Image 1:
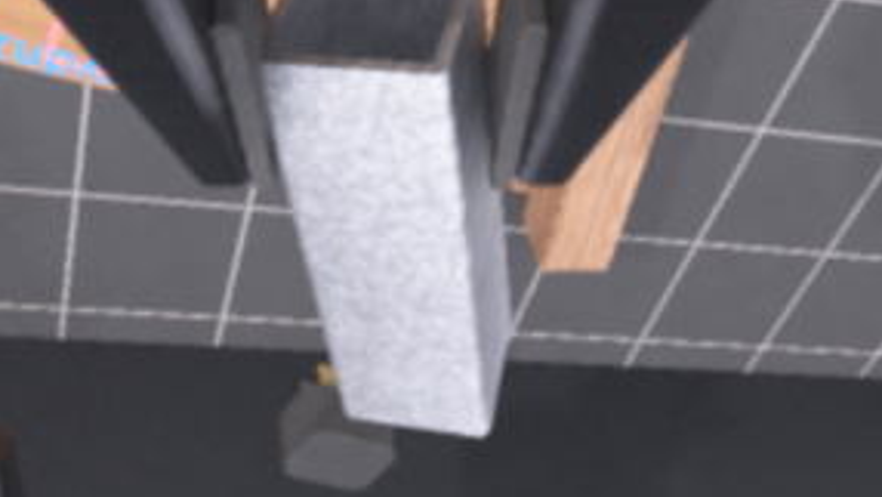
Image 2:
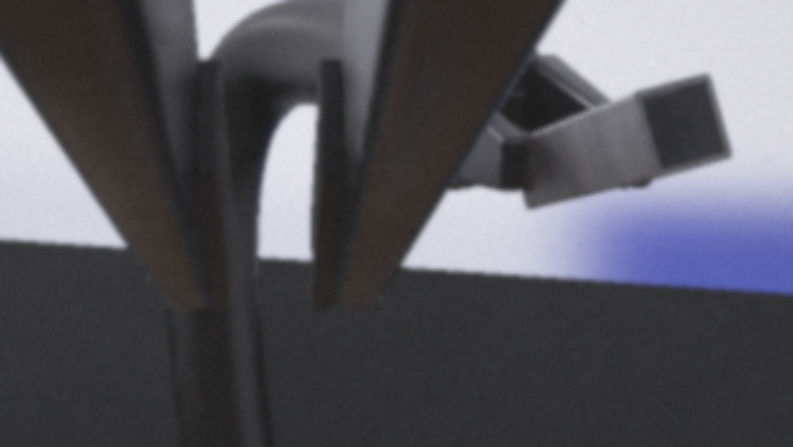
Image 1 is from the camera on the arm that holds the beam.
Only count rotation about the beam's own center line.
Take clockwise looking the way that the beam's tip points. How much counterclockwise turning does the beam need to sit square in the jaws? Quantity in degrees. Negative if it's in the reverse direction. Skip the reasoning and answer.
13.3

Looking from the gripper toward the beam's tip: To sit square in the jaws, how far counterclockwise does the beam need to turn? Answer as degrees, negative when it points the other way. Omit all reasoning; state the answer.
13.3

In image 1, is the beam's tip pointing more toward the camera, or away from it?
Away
